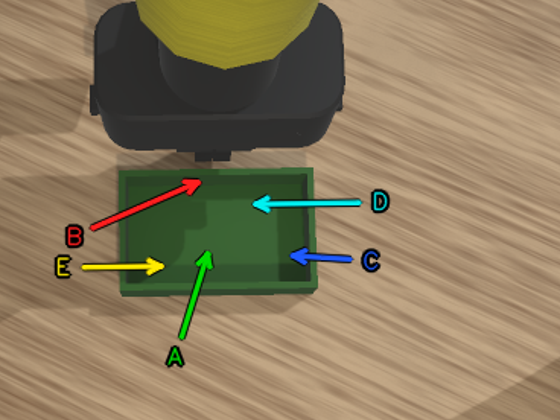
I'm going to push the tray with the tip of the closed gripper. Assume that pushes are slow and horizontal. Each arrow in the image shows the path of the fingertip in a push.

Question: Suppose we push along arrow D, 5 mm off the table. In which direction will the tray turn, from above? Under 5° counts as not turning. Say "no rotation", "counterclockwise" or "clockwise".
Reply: counterclockwise
